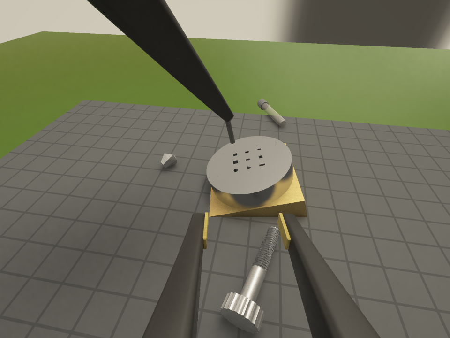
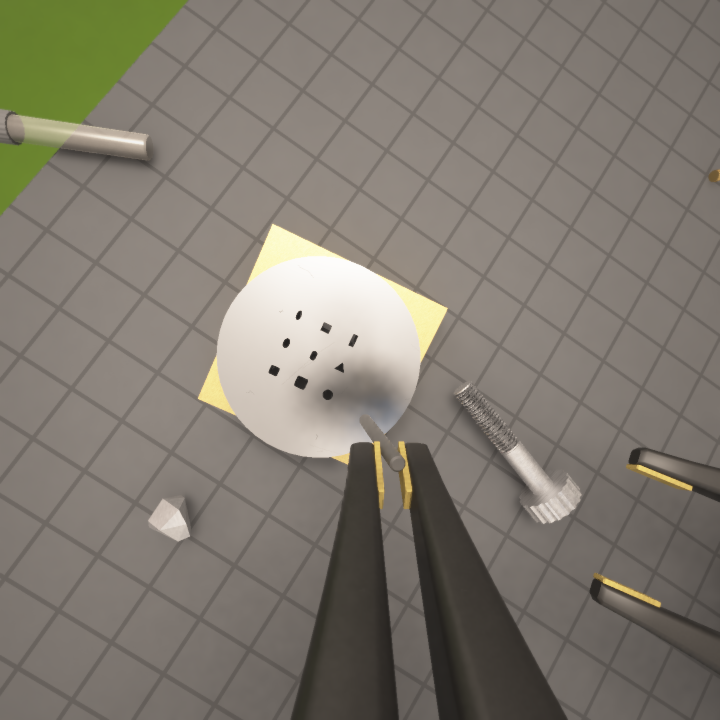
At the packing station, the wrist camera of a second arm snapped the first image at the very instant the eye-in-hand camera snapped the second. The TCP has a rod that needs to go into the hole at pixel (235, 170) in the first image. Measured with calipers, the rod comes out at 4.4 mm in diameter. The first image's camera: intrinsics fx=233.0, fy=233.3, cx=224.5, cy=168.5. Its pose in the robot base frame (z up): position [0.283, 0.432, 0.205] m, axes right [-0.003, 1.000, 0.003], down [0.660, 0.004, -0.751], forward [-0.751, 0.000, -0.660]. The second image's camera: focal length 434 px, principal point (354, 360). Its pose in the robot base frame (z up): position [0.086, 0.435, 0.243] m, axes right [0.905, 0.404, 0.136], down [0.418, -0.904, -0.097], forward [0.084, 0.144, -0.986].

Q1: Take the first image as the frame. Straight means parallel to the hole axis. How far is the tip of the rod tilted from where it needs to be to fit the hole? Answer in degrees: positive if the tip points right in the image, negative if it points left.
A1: -2.7°
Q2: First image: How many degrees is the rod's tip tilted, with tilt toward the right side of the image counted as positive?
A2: -2.7°
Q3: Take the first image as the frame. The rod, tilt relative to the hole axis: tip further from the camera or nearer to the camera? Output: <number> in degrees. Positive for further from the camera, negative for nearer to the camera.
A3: 8.6
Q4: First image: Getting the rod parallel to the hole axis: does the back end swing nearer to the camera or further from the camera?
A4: Further
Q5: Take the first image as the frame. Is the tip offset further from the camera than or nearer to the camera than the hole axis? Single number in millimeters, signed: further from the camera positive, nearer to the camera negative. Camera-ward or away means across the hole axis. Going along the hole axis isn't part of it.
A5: -14.3
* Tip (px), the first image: (232, 142)
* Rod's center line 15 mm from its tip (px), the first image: (229, 129)
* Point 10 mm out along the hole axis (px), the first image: (233, 163)
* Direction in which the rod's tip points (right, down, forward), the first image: [0.19, 0.64, 0.75]
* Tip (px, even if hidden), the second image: (364, 419)
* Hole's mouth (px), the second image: (327, 394)
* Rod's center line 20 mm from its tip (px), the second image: (377, 437)
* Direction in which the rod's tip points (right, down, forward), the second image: [-0.18, -0.14, 0.97]
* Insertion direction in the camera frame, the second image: [-0.02, -0.15, 0.99]
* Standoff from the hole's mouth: 44.6 mm
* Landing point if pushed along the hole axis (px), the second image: (360, 392)
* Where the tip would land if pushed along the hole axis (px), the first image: (243, 177)
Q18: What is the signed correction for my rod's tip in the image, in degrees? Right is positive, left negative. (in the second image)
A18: 9.0°
